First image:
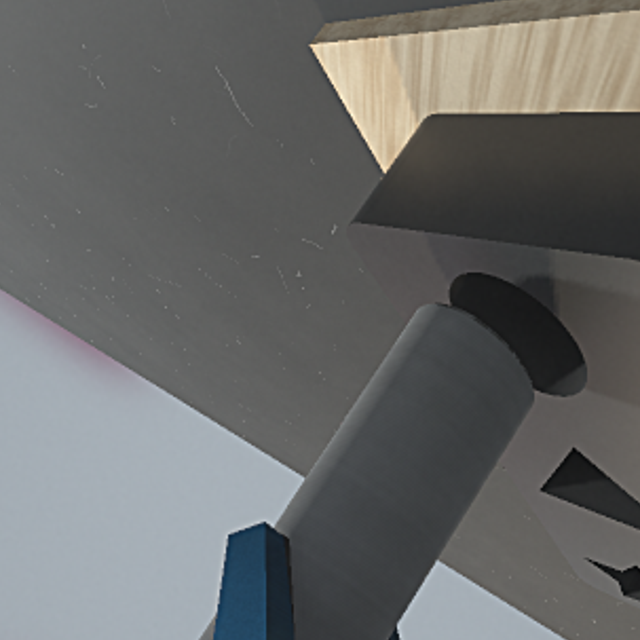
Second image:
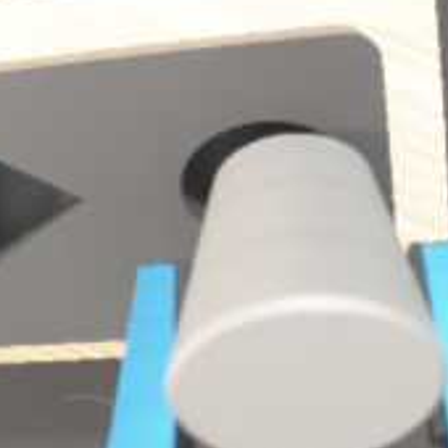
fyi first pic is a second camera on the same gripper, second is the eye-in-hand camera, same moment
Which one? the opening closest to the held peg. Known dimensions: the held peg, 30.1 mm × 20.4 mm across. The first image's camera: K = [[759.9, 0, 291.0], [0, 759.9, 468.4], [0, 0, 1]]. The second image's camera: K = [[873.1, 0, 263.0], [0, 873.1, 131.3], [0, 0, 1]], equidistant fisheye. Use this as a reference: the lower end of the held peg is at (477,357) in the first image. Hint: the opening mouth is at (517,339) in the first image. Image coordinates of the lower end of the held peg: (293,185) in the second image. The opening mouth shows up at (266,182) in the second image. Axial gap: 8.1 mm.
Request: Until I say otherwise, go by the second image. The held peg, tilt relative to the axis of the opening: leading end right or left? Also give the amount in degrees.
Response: 0°
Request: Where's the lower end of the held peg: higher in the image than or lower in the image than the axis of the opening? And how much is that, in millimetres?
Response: 1.4 mm higher
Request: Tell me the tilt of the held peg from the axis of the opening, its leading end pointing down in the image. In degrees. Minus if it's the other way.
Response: -1
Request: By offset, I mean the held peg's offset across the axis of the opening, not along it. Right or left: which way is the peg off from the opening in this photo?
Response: It's off to the right.
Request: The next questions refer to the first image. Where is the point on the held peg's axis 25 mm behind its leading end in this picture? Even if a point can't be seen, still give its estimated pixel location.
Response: (397,482)
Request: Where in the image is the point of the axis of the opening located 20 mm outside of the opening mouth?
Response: (455,434)
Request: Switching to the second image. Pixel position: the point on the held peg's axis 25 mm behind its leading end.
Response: (296,228)
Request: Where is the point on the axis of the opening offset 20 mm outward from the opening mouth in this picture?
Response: (264,211)
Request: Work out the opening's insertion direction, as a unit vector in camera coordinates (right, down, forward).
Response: [0.01, -0.20, 0.98]
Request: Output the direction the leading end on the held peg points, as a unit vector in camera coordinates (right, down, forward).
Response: [0.01, -0.21, 0.98]
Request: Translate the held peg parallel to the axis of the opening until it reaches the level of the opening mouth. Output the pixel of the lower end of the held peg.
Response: (292,175)
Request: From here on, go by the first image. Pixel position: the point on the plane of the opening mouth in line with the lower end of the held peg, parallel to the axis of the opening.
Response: (502,318)
